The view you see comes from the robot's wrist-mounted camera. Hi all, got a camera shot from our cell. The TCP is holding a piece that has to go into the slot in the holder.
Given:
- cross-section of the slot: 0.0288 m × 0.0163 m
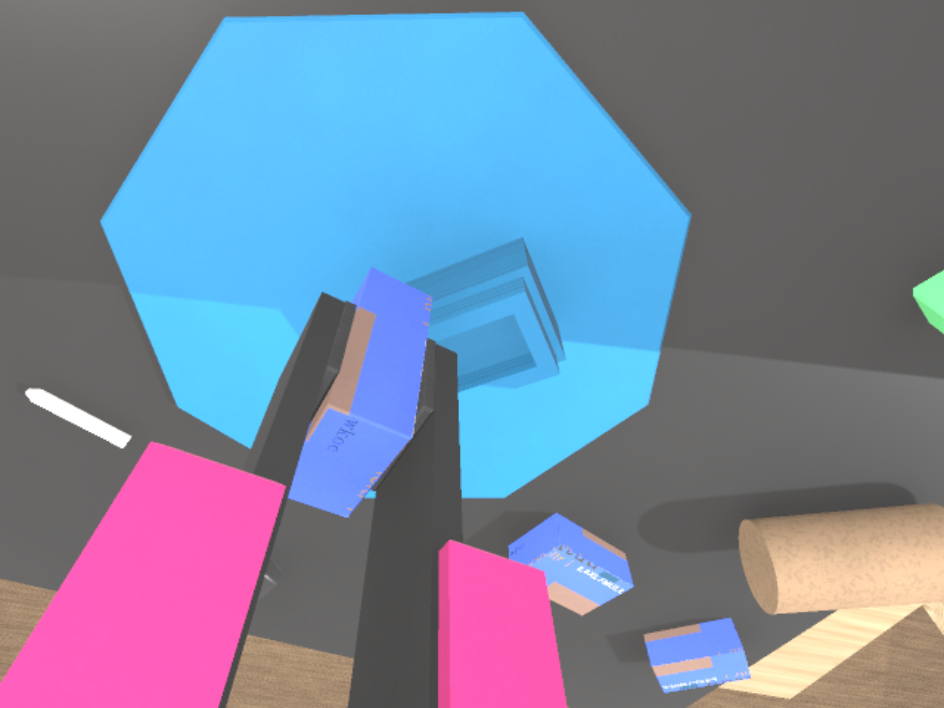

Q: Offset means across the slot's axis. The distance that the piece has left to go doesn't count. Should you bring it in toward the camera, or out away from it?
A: Out away from it
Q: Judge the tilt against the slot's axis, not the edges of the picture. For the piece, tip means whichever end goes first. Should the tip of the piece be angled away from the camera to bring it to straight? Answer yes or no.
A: yes
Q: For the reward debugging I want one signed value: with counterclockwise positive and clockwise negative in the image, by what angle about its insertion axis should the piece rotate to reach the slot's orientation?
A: -36°
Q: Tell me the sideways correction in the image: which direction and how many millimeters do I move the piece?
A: Right, 22.6 mm
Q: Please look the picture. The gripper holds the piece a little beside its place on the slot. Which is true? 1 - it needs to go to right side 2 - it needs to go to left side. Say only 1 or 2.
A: 1
